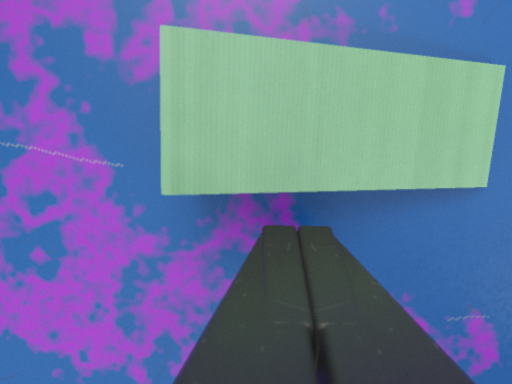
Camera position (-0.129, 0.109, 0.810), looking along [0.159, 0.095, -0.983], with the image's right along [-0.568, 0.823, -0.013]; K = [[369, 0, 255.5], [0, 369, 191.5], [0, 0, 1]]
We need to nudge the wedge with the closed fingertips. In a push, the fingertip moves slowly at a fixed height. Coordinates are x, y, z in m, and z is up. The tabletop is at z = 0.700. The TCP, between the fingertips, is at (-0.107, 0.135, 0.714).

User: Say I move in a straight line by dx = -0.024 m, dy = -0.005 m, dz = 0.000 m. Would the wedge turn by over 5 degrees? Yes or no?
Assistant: Yes
